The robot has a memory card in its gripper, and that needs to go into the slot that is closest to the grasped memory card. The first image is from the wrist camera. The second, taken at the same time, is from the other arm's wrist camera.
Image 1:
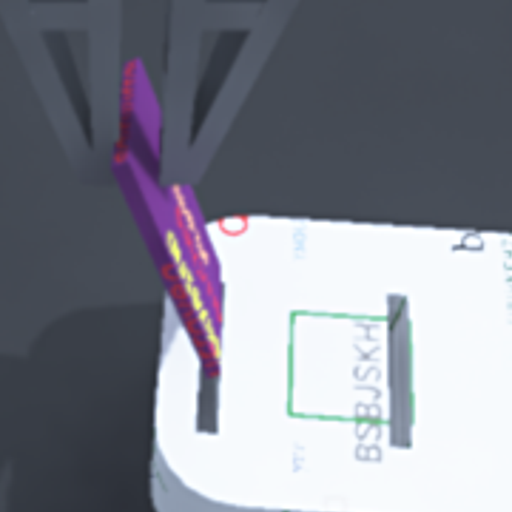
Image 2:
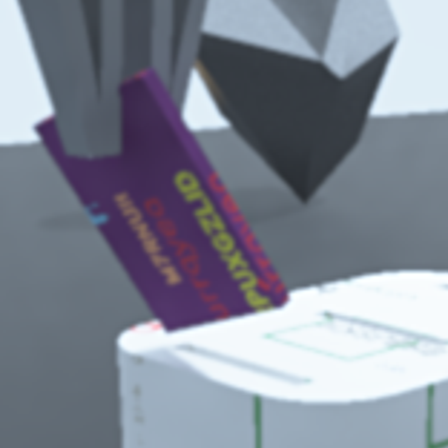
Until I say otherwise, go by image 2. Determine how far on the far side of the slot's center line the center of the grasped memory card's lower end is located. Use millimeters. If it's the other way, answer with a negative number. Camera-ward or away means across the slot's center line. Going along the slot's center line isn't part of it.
1.7
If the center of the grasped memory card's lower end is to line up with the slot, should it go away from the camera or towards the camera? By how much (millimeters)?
towards, 1.7 mm
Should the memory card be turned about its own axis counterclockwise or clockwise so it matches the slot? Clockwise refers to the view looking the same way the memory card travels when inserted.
clockwise
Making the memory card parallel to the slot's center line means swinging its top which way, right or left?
right
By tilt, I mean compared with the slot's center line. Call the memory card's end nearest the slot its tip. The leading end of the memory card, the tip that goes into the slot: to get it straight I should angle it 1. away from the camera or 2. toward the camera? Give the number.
2
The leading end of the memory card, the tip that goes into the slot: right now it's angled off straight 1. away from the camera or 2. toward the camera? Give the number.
1
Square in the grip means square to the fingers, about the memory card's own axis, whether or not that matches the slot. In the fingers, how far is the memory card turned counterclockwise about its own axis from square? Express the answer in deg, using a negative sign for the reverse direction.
-4
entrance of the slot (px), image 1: [210, 354]
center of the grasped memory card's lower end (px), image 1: [215, 319]
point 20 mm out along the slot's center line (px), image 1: [225, 267]
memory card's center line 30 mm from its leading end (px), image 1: [132, 123]
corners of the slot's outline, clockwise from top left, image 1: [203, 279], [226, 281], [218, 435], [194, 433]
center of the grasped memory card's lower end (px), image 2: [227, 318]
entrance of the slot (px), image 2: [239, 363]
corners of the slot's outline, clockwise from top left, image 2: [168, 346], [187, 342], [316, 380], [297, 386]
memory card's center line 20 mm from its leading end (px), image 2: [142, 184]
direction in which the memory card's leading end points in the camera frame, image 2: [0.49, 0.79, 0.37]
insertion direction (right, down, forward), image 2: [0.00, 0.94, 0.33]
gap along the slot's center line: 5.4 mm
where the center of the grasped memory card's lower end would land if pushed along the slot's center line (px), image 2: [227, 359]
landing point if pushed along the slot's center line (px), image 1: [211, 341]
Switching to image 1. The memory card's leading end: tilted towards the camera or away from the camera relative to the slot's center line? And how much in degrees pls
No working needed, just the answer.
towards, 15°
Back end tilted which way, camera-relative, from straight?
Away from the camera.
